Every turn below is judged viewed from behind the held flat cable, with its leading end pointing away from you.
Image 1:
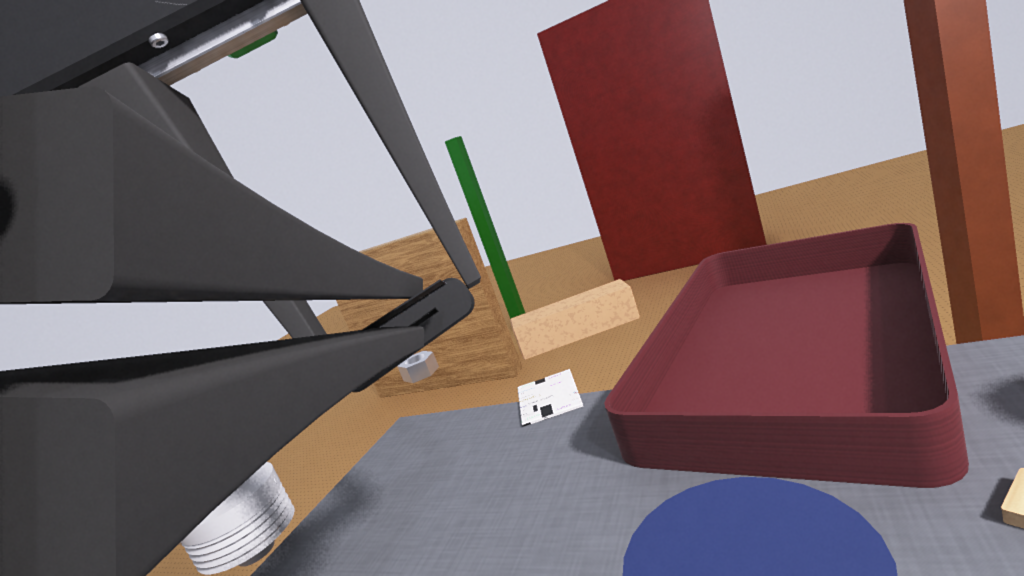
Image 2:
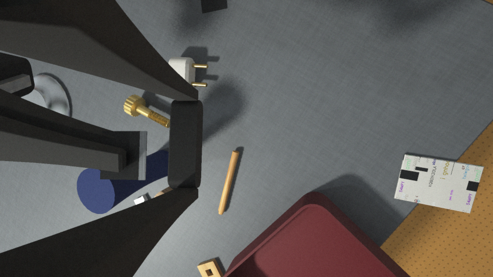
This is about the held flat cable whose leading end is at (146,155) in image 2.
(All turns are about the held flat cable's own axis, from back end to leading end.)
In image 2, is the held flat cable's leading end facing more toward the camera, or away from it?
Toward

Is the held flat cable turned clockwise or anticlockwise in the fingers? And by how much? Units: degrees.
32° anticlockwise

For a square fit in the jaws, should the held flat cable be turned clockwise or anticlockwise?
Clockwise
